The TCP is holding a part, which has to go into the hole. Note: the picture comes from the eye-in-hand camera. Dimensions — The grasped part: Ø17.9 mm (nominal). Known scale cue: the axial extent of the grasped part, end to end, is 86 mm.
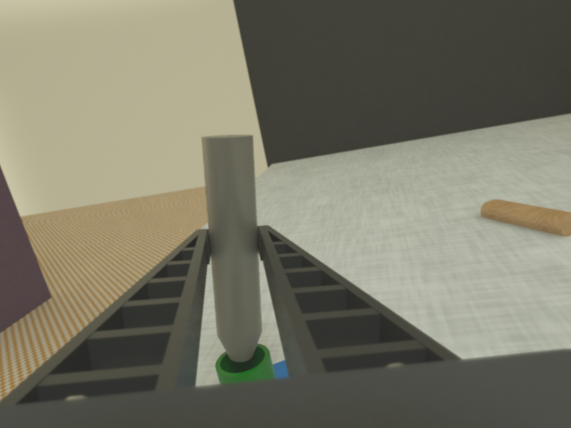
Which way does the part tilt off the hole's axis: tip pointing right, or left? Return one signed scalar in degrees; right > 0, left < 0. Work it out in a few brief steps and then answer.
Tip at (241, 355)
50 mm back along its center line: (233, 235)
If it were straight, that would be at (211, 239)
The difference has a component of 22.7 px right
At about 2.74 px/mm, that's 22.7 / 2.74 = 8.3 mm
Its tail end leans asin(8.3 / 50) = 10° that way, so its tip points left
=> -10
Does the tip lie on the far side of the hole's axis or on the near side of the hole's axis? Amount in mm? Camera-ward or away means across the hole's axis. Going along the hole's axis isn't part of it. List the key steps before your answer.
Tip at (241, 355), hole at (242, 358)
Gap along the axis ≈ 2.7 mm
Pushed straight in, it lands at (242, 361)
Its miss has a component of 2.4 px to the near side
Scale that way ≈ 1.33 px/mm
Offset = 2.4 / 1.33 = 1.8 mm
=> Near side, 1.8 mm
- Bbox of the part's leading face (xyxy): [229, 349, 252, 362]
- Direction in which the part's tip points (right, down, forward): [0.03, 0.96, 0.27]
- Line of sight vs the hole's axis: 59°
